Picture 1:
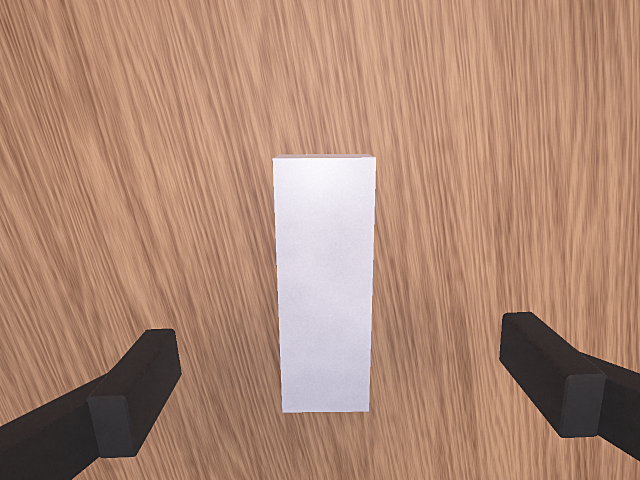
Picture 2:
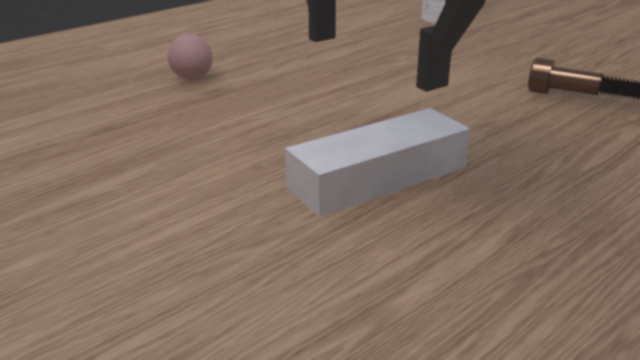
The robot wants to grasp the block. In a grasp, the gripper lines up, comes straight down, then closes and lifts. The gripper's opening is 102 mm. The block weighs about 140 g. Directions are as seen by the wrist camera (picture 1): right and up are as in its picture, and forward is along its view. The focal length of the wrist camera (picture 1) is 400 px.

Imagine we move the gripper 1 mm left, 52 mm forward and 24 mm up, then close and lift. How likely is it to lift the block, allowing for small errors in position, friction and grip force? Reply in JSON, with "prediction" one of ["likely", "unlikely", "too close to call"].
{"prediction": "too close to call"}

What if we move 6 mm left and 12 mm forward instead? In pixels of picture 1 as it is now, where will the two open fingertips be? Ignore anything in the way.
(174, 342) and (467, 329)

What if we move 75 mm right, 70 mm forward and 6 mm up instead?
(381, 300) and (588, 290)
